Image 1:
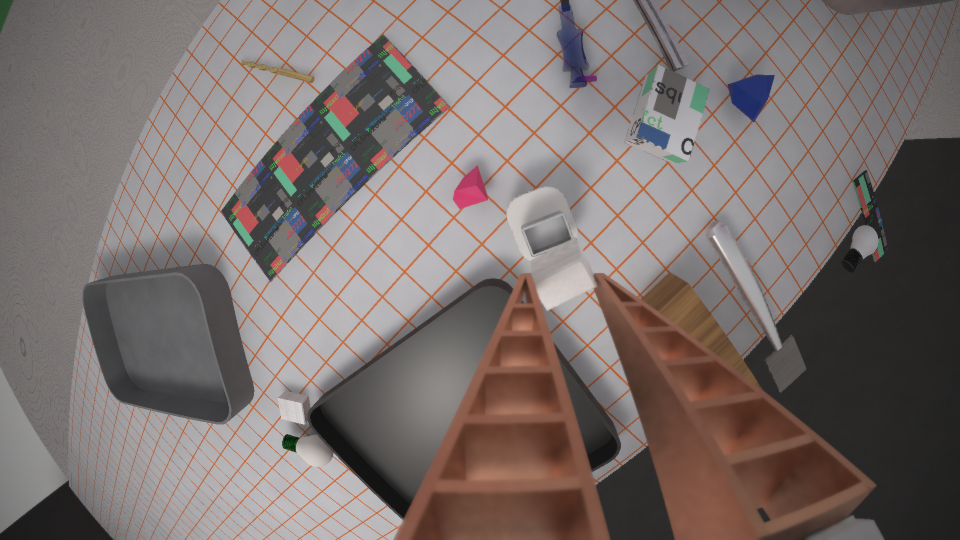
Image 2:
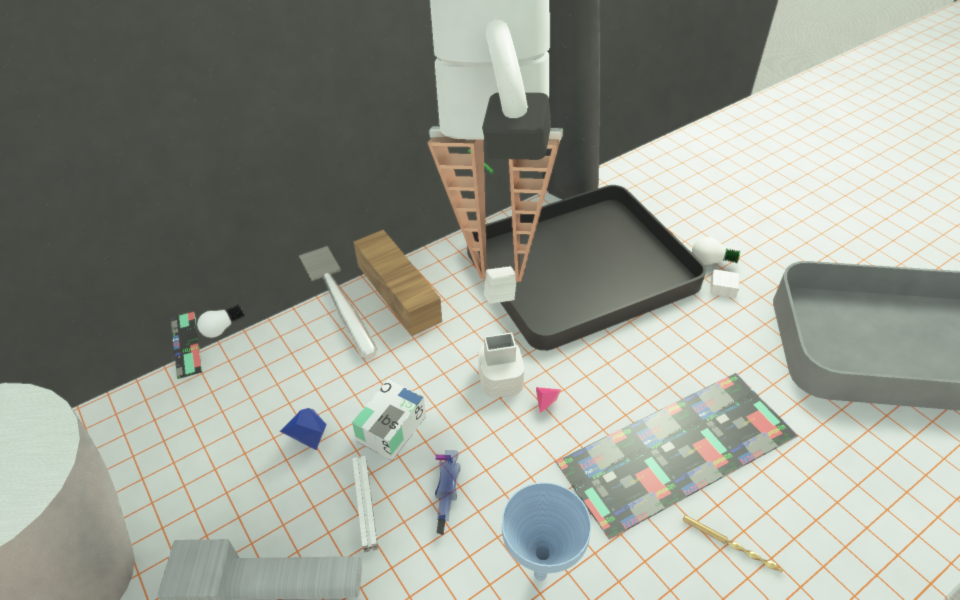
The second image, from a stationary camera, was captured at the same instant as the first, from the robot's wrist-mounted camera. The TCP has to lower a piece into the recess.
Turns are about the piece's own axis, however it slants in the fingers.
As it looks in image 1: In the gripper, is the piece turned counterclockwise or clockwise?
Counterclockwise
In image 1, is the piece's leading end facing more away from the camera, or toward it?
Away
